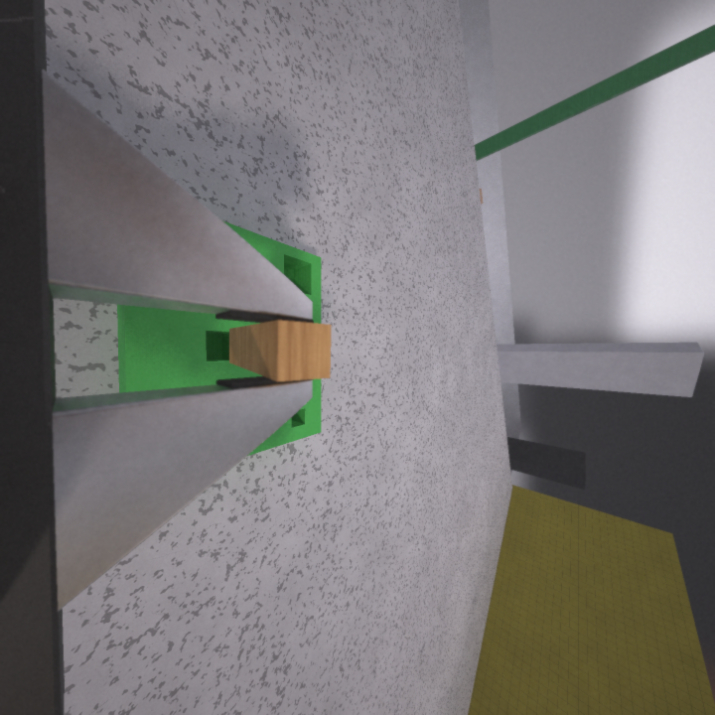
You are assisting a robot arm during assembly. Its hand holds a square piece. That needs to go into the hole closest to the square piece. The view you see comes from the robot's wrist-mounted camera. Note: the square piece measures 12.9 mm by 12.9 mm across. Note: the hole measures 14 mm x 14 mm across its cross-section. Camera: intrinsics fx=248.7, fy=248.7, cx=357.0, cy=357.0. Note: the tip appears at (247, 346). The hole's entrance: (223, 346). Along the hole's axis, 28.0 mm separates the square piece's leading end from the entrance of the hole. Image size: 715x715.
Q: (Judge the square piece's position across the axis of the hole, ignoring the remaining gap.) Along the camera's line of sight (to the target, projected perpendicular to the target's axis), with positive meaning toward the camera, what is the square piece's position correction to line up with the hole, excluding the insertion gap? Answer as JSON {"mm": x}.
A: {"mm": -1.5}

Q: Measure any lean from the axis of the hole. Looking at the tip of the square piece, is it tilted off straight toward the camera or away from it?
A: Away

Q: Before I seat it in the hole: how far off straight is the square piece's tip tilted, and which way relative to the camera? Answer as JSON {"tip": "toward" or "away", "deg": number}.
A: {"tip": "away", "deg": 12.1}

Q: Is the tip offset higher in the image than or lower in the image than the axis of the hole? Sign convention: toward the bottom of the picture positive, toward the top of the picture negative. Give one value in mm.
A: 0.0

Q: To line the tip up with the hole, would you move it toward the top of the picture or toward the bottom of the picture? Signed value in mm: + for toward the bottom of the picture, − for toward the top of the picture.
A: 0.0

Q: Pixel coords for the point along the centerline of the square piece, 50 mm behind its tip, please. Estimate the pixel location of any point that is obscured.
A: (301, 350)

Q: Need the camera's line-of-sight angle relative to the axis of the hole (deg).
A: 20.8 degrees

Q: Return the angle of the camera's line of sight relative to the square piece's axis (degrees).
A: 13.4 degrees

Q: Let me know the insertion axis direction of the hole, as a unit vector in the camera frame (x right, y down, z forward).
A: [-0.76, -0.02, 0.65]

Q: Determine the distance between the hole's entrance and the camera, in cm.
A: 13.4 cm

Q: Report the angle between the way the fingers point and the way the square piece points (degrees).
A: 77.9 degrees

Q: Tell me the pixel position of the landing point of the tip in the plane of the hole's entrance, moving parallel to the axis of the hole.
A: (219, 346)

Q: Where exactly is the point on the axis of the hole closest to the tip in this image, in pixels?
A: (251, 345)
